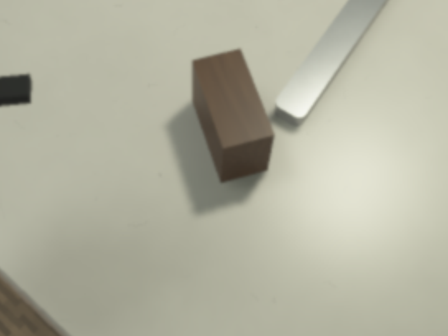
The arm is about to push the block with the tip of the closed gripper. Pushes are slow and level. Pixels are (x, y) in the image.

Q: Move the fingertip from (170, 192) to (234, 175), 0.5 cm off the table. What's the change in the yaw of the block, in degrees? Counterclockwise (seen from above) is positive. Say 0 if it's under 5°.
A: 41
